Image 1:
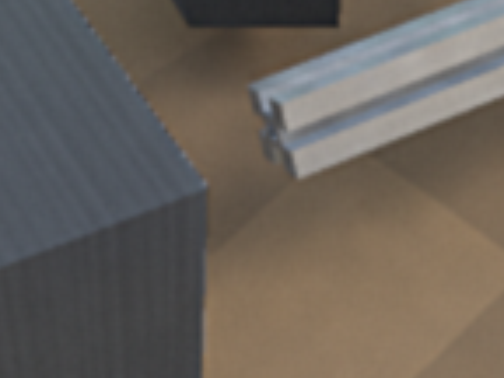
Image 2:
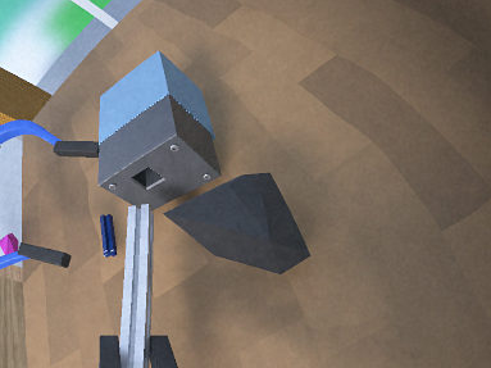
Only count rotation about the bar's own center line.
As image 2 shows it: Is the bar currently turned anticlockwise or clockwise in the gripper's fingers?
anticlockwise

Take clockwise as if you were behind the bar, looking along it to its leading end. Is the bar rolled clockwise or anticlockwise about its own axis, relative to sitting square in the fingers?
anticlockwise

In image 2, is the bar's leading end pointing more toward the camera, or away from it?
away

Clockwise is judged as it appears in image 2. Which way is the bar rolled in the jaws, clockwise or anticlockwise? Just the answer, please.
anticlockwise

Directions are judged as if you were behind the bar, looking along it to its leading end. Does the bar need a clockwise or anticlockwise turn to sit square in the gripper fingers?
clockwise
